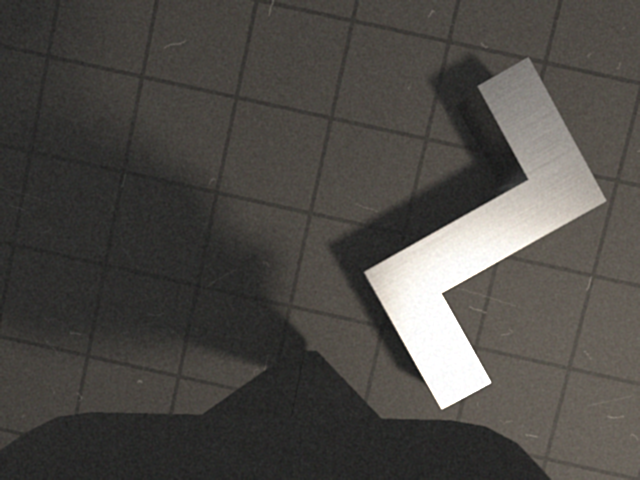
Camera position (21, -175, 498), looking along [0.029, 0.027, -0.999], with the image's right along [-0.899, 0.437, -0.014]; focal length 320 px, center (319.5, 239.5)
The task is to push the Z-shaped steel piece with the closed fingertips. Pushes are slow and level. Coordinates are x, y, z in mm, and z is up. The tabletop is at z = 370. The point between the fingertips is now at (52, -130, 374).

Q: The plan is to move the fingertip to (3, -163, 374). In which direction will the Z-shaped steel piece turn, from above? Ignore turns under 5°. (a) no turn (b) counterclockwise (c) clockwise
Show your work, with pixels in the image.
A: The push goes from (304, 366) to (379, 235).
In the image, it goes mostly up.
The center of mass is at (472, 236). Projected to the push's height, it's at (467, 235).
The push's line passes left of the center of mass.
Pushing up, left of the center of mass, turns it clockwise.
Answer: c

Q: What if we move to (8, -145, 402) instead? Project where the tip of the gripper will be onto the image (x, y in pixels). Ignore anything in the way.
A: (407, 299)

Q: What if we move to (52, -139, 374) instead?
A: (294, 346)
